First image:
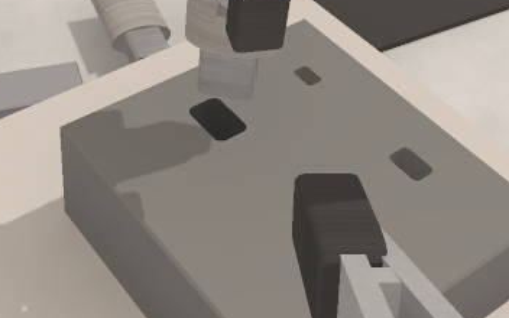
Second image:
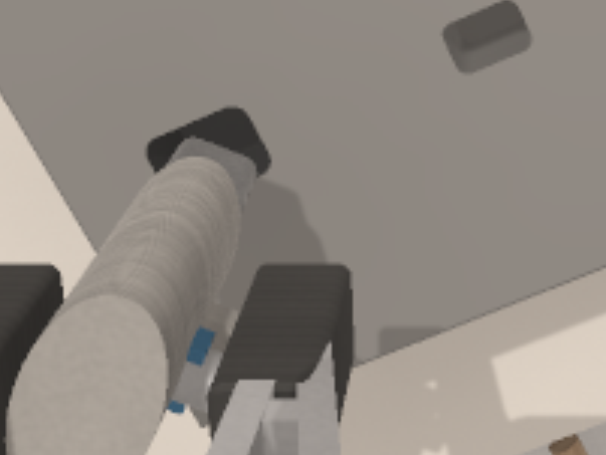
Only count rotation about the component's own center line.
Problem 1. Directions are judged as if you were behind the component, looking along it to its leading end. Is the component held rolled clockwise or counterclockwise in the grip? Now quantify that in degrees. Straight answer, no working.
clockwise, 23°

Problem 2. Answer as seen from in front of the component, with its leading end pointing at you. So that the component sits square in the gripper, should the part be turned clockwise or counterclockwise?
clockwise

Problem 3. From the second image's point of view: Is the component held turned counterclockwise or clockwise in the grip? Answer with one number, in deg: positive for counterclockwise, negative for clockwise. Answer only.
-23
